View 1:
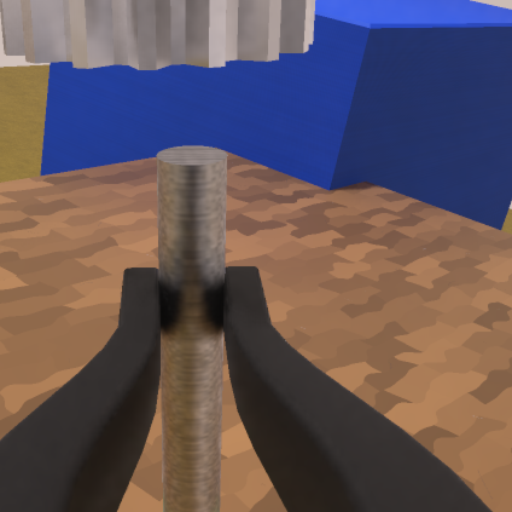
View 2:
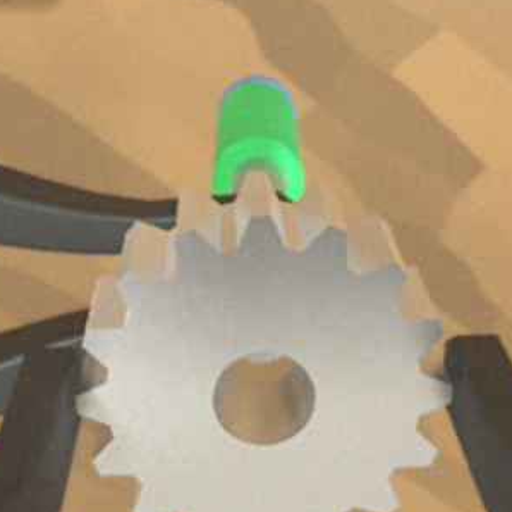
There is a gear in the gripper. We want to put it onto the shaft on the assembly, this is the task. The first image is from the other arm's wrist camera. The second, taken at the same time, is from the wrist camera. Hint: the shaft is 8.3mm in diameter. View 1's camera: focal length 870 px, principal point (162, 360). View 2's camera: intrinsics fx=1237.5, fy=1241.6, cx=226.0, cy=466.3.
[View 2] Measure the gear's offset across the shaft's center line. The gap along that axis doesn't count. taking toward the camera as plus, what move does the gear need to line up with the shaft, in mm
-4 mm

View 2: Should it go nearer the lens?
No
